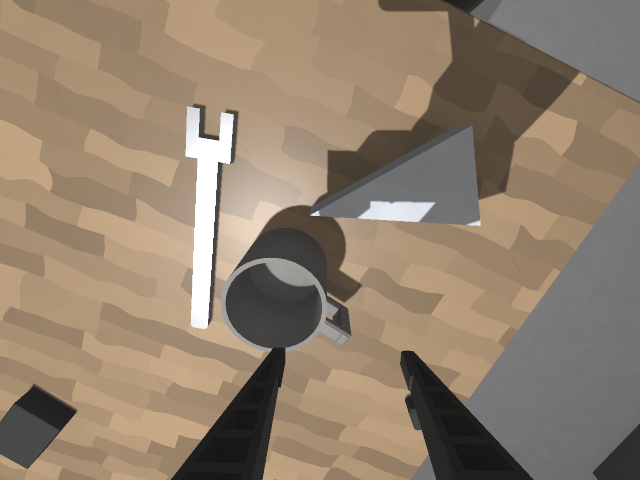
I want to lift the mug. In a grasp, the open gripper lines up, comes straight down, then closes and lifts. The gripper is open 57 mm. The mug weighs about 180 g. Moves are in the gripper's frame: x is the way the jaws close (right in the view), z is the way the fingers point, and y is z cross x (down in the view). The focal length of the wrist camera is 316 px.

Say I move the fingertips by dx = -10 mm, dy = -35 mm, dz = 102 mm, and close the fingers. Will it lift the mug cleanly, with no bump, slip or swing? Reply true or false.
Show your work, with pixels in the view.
Open fingertips: [288, 230] and [362, 231]
Their height above the table: 42 mm
Way in: clear.
Between the pads: nothing. They close 6 mm to the side of it.
Answer: false

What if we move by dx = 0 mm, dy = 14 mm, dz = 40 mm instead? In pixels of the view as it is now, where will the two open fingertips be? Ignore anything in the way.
[293, 332] and [384, 334]

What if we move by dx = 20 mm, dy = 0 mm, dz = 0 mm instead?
[325, 354] and [440, 357]
